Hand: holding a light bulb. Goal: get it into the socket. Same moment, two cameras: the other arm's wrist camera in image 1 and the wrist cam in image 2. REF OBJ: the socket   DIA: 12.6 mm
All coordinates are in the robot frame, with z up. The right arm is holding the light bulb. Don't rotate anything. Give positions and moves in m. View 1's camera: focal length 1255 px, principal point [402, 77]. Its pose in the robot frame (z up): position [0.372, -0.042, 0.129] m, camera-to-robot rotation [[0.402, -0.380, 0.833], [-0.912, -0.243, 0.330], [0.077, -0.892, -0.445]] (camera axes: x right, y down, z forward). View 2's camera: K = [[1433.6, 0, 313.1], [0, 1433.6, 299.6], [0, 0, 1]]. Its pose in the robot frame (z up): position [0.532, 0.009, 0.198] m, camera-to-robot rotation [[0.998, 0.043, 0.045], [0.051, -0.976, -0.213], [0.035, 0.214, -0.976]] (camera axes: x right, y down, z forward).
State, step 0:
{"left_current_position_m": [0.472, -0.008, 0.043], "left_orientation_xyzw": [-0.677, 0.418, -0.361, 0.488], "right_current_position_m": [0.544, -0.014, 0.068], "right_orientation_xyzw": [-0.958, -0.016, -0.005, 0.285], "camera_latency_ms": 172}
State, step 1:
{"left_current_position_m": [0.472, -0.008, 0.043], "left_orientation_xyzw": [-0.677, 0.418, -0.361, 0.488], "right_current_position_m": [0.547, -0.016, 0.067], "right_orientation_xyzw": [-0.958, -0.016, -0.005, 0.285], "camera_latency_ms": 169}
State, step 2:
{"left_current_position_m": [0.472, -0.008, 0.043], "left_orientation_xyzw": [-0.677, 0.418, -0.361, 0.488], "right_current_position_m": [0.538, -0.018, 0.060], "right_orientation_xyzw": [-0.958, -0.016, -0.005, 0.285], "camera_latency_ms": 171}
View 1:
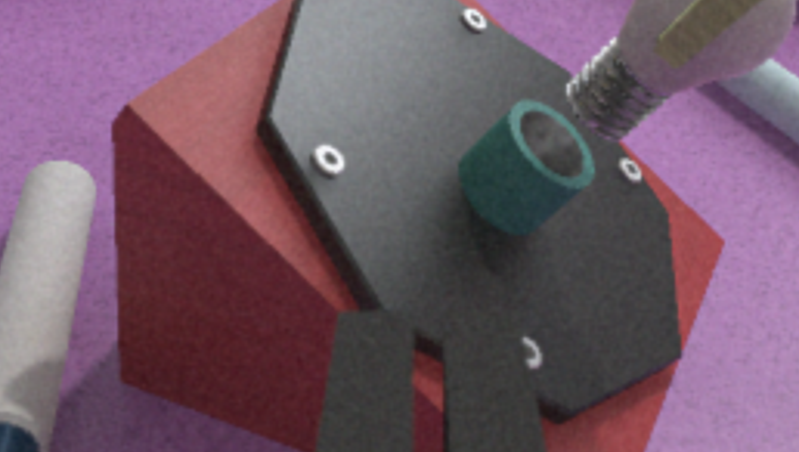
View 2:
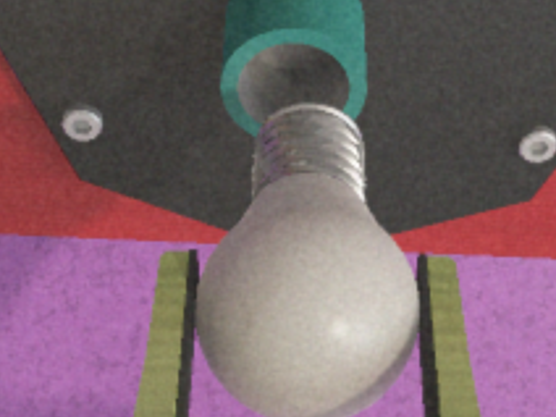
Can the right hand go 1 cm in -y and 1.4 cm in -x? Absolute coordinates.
[0.524, -0.028, 0.060]
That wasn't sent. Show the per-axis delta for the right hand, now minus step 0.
[-0.006, -0.004, -0.008]
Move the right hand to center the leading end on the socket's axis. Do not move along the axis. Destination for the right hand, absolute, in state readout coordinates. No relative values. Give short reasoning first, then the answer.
Now at [0.538, -0.018, 0.060]
Move by [-0.002, 0.001, 0.001]
x: 0.538 - 0.002 = 0.536
y: -0.018 + 0.001 = -0.017
z: 0.060 + 0.001 = 0.061
Answer: [0.536, -0.017, 0.061]
